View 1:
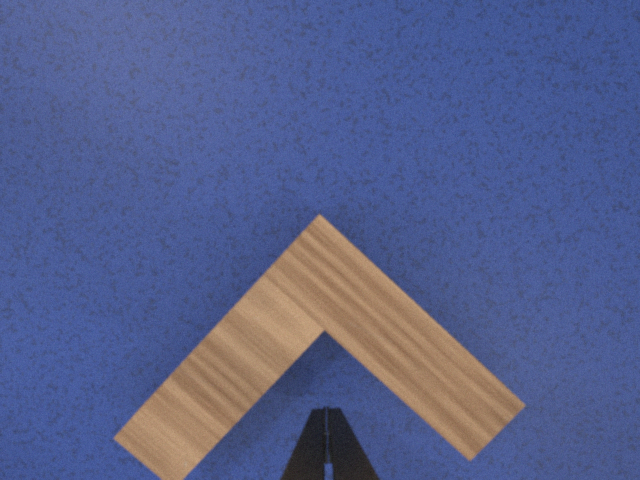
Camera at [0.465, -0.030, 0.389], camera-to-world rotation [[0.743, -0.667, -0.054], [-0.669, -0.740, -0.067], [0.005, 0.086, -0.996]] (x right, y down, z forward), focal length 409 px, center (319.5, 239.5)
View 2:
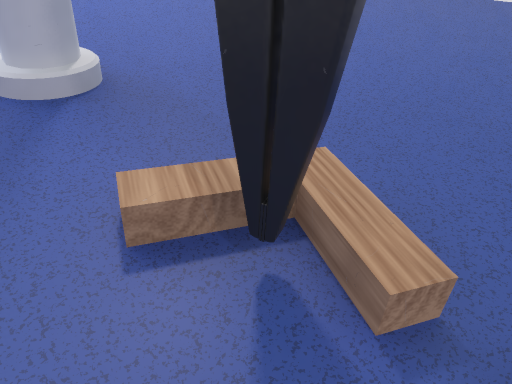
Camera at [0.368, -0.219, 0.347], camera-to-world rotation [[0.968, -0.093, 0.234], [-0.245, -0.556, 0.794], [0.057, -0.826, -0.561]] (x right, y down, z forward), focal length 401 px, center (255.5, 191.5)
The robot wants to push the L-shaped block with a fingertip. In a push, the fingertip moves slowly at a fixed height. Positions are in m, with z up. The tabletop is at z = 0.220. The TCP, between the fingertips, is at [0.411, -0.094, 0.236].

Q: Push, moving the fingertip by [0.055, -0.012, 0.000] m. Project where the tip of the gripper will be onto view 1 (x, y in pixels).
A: [455, 349]

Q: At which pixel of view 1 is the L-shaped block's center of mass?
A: [316, 349]

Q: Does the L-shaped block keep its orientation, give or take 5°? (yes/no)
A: no

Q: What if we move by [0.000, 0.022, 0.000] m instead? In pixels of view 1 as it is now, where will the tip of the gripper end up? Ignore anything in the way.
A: [288, 379]
